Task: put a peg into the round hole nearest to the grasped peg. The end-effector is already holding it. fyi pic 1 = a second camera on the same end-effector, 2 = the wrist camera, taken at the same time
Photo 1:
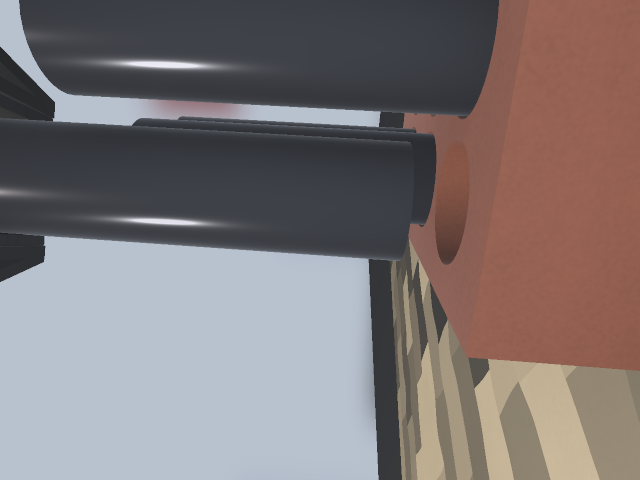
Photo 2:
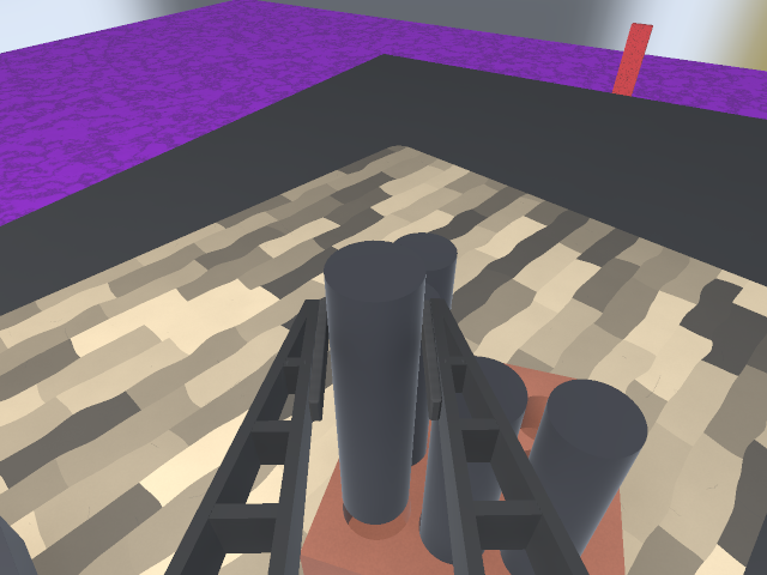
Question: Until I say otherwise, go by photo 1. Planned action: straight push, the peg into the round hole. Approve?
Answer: Not yet. Shift the peg 0.5 mm toward the top of the picture. Then slide it straight in.
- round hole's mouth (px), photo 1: (449, 202)
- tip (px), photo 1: (402, 202)
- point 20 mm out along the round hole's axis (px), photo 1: (347, 196)
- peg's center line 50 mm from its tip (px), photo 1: (153, 186)
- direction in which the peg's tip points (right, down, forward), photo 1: [1.00, 0.07, -0.05]
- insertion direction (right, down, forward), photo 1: [1.00, 0.07, -0.04]
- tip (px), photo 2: (375, 491)
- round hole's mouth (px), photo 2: (377, 505)
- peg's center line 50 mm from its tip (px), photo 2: (375, 399)
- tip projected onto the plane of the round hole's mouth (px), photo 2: (375, 505)
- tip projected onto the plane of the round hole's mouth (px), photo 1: (449, 205)
